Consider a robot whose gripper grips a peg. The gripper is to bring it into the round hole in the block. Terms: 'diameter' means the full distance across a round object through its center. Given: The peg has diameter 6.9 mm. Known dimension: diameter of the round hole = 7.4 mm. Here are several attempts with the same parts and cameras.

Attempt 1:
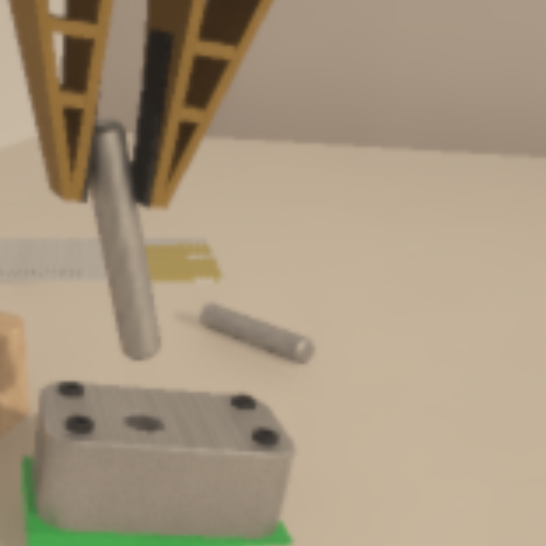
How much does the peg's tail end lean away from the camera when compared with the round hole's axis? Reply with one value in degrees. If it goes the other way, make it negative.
-7

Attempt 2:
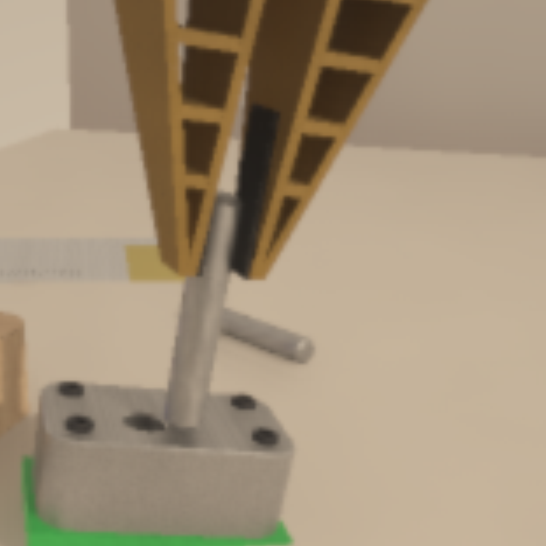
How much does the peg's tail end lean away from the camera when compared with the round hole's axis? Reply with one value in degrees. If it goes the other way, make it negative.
0

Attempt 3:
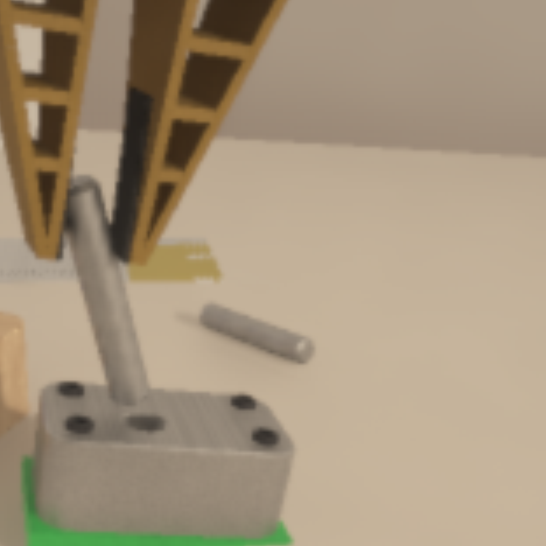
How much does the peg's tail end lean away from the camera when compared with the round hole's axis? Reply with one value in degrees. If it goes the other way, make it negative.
-10

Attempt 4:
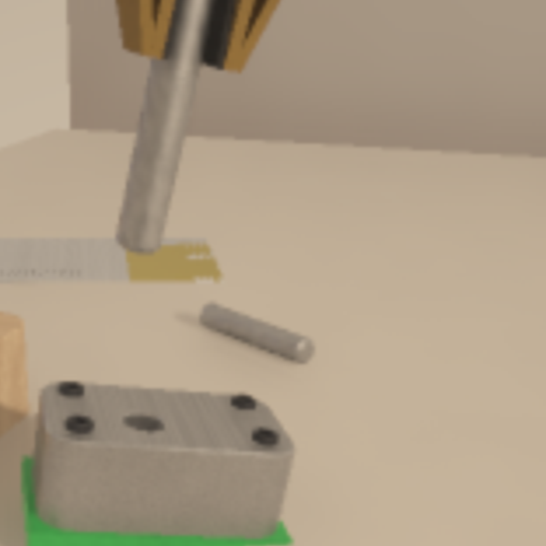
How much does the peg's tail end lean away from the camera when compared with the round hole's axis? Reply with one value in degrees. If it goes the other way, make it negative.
0

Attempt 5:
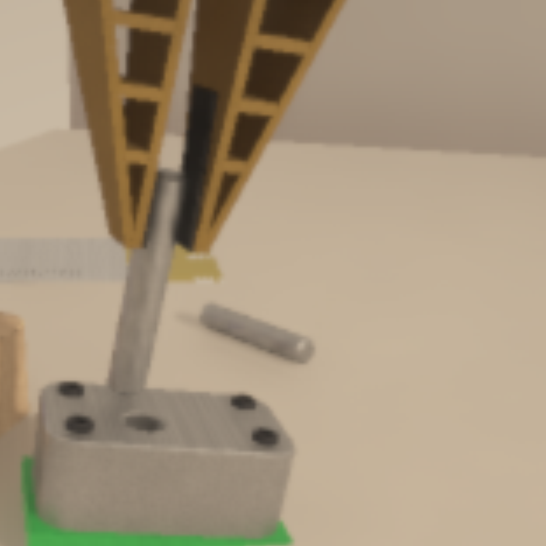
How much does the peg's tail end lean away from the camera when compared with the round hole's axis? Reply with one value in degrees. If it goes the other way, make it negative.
0

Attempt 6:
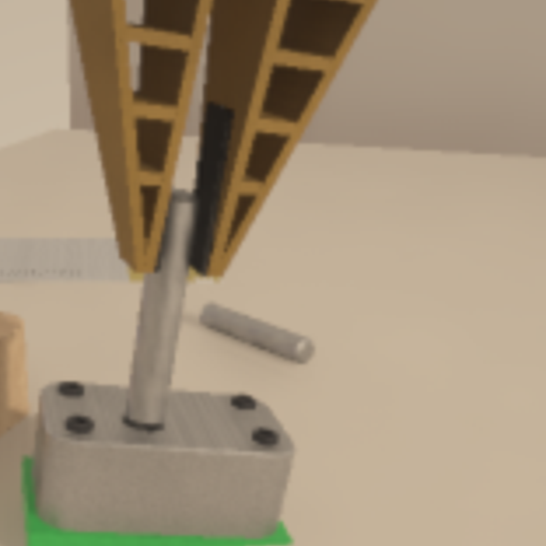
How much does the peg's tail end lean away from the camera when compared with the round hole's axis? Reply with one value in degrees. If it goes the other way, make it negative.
0

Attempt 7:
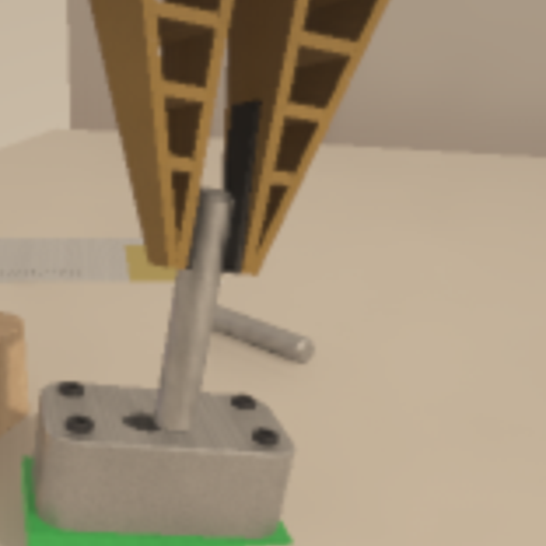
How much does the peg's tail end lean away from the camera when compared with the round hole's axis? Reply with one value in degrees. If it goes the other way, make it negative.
0
